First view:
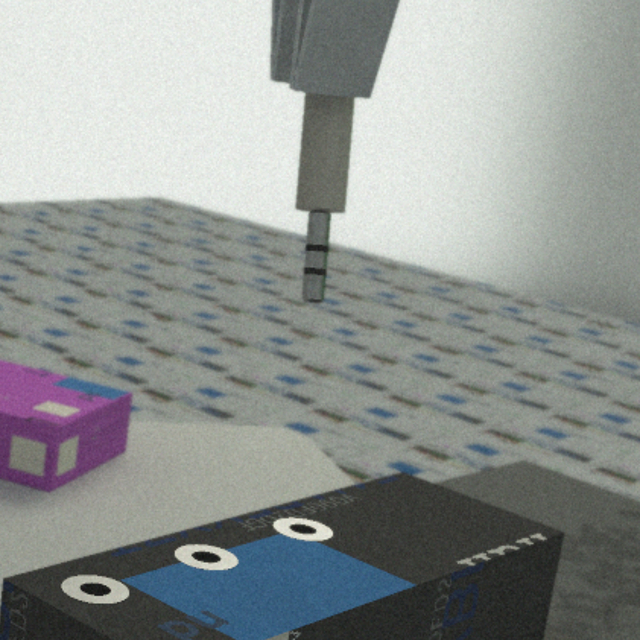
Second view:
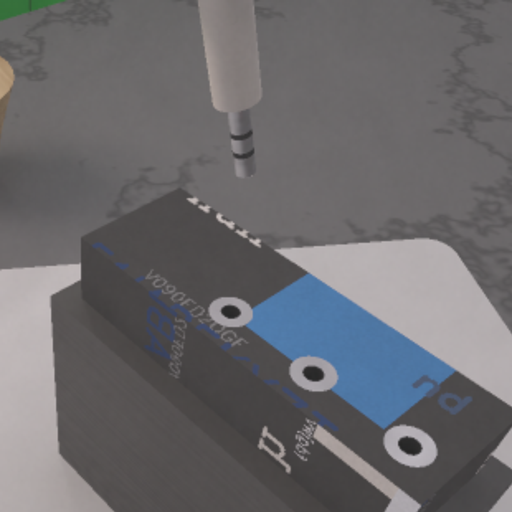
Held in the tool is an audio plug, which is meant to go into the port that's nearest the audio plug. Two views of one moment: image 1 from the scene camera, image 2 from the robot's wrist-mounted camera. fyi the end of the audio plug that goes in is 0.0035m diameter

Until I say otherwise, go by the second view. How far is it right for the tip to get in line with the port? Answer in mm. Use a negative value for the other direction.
2.2
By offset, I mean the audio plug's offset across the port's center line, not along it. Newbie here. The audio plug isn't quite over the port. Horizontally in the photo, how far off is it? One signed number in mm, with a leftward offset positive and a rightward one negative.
+2.2 mm
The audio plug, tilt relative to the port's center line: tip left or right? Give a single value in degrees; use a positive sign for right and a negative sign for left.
14.7
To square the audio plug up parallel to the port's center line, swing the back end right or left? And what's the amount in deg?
right, 14.7°
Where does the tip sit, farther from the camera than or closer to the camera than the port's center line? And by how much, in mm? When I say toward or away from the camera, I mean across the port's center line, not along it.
closer, 3.7 mm
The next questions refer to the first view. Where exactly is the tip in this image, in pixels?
(312, 303)
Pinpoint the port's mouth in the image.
(302, 529)
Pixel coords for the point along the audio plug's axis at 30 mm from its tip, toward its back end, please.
(329, 105)
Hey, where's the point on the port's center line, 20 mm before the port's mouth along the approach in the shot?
(321, 406)
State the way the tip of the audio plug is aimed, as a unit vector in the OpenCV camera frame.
[-0.08, 1.00, 0.00]
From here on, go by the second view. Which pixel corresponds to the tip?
(246, 174)
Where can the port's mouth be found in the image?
(230, 311)
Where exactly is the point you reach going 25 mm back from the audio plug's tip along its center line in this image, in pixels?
(228, 29)
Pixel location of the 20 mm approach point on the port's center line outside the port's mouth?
(246, 235)
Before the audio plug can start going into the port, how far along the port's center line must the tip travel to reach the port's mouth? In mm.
35.2 mm
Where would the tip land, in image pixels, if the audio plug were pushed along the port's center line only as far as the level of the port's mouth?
(217, 321)
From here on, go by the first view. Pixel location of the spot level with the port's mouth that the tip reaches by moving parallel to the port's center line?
(280, 520)
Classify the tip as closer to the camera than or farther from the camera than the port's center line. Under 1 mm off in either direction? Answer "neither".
farther
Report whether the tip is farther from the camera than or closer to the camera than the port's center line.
farther
